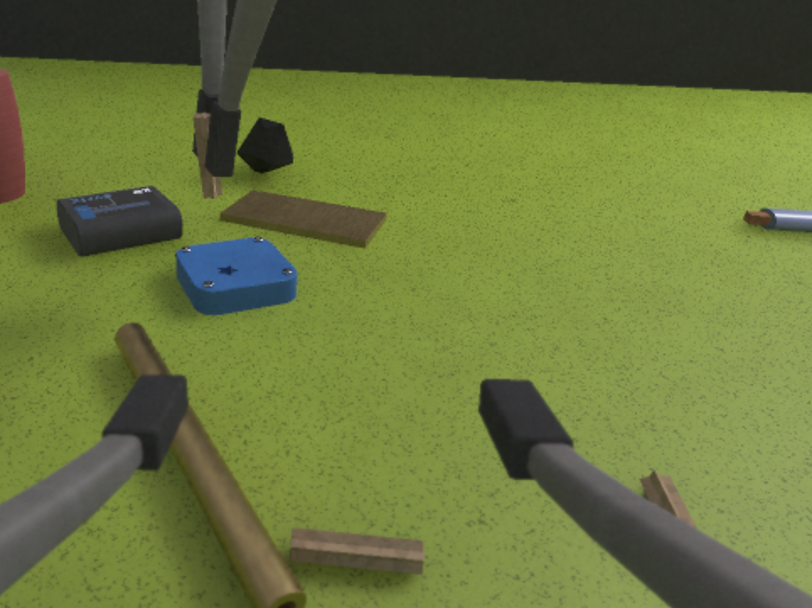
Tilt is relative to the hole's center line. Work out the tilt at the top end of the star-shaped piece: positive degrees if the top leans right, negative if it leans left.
-5°
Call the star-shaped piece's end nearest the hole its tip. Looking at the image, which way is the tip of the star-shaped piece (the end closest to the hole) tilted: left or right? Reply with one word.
right
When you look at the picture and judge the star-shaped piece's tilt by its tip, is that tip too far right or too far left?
The tip is too far right.
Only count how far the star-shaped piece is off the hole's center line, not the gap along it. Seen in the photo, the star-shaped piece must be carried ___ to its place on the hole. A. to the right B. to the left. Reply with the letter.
A
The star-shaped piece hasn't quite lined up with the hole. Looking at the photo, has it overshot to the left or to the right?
It has overshot to the left.
